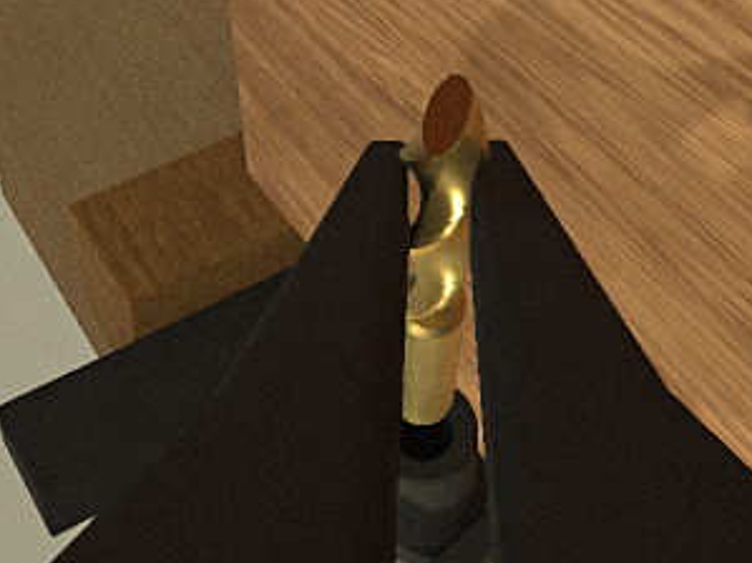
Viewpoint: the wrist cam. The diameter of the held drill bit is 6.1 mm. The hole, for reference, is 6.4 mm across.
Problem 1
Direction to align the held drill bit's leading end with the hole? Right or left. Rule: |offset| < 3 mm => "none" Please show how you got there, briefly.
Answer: Leading end at (422, 396), hole at (424, 429)
Gap along the axis ≈ 9.6 mm
Pushed straight in, it lands at (424, 428)
Its miss has a component of 0.1 px left
Scale that way ≈ 9.33 px/mm
Offset = 0.1 / 9.33 = 0.0 mm
Final answer: none

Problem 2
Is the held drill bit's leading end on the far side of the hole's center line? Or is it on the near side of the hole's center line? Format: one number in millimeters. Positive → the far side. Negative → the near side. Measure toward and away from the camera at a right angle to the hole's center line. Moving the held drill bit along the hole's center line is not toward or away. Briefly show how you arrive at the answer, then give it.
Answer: Leading end at (422, 396), hole at (424, 429)
Gap along the axis ≈ 9.6 mm
Pushed straight in, it lands at (424, 428)
Its miss has a component of 1.2 px to the far side
Scale that way ≈ 9.21 px/mm
Offset = 1.2 / 9.21 = 0.1 mm
Final answer: 0.1

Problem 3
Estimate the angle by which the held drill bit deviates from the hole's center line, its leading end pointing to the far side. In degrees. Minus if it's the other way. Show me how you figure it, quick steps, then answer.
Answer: Leading end at (422, 396)
50 mm back along its center line: (439, 202)
If it were straight, that would be at (412, 154)
The difference has a component of 47.8 px to the near side
At about 12.15 px/mm, that's 47.8 / 12.15 = 3.9 mm
Its rear end leans asin(3.9 / 50) = 4° that way, so its leading end points to the far side
Final answer: 4
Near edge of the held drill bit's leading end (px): (423, 420)
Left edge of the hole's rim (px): (394, 430)
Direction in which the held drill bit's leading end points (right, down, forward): [-0.02, 0.52, 0.85]
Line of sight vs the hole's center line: 19 degrees
